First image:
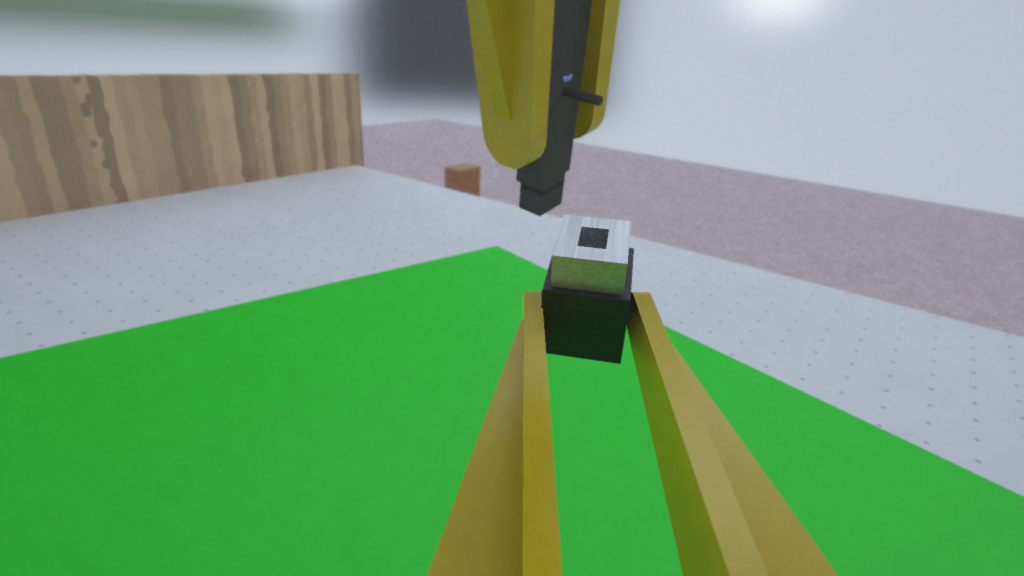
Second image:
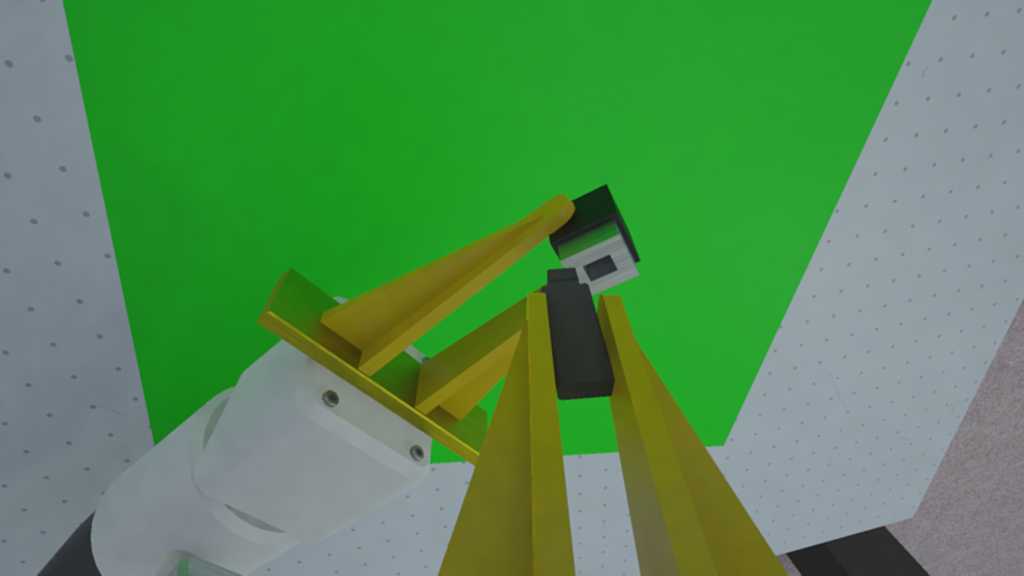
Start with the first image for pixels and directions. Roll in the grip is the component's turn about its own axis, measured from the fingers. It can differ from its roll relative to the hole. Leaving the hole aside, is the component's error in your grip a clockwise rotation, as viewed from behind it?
No
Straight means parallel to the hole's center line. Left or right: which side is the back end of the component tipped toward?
Right
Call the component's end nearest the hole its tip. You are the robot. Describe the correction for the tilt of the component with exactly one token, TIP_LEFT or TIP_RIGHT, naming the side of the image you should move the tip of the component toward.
TIP_RIGHT
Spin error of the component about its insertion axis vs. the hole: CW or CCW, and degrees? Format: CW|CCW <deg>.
CW 26
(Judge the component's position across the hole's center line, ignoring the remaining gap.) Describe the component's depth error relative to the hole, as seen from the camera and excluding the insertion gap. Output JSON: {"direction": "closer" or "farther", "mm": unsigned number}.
{"direction": "closer", "mm": 7}
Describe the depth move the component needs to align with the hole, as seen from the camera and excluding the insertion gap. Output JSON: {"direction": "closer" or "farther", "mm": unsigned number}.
{"direction": "farther", "mm": 7}
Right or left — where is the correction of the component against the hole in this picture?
Right
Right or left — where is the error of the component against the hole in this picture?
Left
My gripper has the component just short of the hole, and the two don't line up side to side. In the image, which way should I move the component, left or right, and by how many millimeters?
Right, 10 mm
